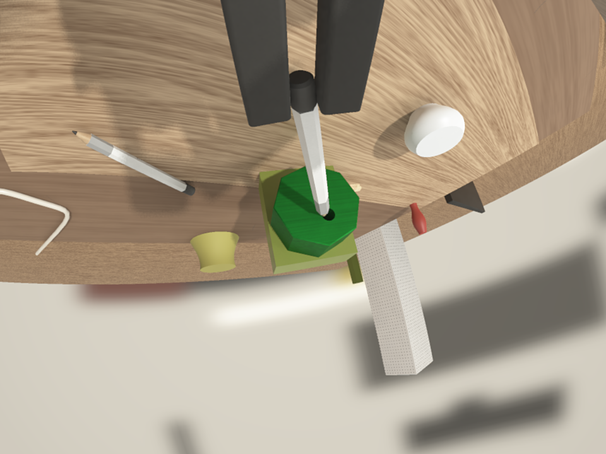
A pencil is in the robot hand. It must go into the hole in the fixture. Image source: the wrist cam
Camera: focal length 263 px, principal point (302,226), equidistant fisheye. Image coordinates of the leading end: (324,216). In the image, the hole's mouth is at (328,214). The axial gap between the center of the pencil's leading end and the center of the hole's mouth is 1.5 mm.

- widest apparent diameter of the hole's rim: 14 px
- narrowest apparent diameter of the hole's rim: 12 px
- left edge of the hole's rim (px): (321,213)
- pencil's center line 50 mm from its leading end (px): (318,184)
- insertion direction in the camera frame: [-0.17, 0.34, 0.92]
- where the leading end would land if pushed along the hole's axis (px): (323,216)
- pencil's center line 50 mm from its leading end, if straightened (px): (347,179)

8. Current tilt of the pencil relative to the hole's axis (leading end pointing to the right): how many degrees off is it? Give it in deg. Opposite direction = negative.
17

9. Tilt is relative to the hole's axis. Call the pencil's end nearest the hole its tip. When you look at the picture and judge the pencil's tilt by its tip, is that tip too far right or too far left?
The tip is too far right.

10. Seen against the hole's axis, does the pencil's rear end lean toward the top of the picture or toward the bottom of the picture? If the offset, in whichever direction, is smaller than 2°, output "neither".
down

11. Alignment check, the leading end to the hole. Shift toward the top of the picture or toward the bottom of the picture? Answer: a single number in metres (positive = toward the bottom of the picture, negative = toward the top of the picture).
-0.0022
